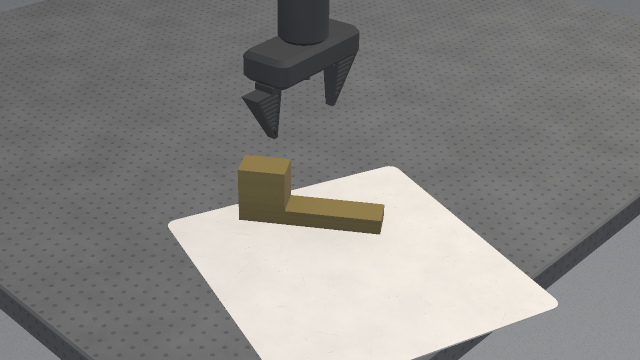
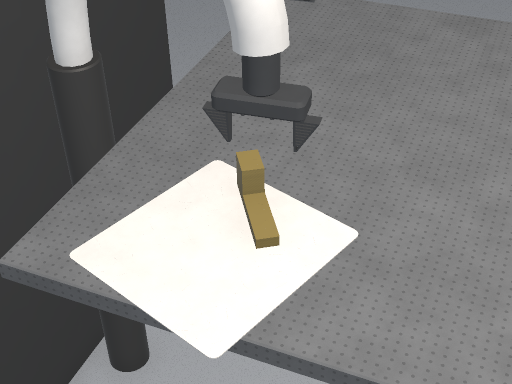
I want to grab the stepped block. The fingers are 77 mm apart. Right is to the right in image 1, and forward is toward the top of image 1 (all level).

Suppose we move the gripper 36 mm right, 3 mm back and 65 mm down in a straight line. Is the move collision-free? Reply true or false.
true
